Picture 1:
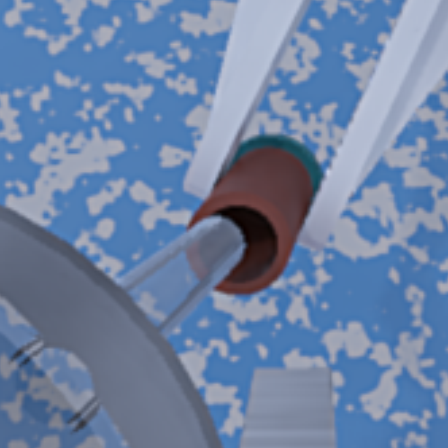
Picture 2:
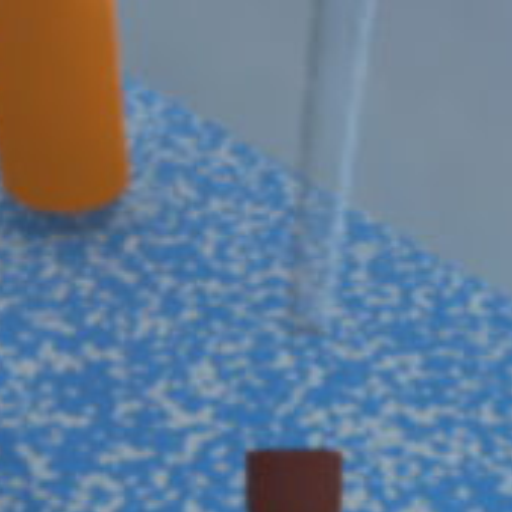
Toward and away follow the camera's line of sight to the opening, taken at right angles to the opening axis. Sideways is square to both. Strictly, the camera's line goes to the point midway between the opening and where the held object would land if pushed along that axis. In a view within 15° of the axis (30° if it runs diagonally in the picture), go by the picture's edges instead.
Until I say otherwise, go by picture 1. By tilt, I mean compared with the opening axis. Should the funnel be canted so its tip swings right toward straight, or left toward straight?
Left
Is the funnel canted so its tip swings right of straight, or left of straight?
Right
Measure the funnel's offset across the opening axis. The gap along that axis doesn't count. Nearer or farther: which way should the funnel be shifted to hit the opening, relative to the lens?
Farther
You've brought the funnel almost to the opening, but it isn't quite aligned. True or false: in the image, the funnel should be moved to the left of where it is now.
False
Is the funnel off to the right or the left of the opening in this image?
The left
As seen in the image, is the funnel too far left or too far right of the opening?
Too far left
